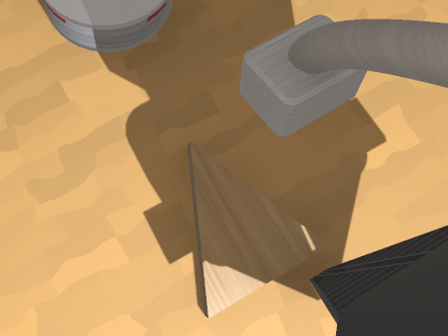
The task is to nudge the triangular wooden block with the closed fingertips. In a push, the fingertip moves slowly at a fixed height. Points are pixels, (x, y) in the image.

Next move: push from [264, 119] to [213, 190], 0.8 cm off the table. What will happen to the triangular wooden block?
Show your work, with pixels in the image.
In the image, it goes mostly down.
The center of mass is at [238, 231].
The push's line passes left of the center of mass.
Pushing down, left of the center of mass, turns it counterclockwise.
Answer: It slides, and turns counterclockwise by about 25° (seen from above).
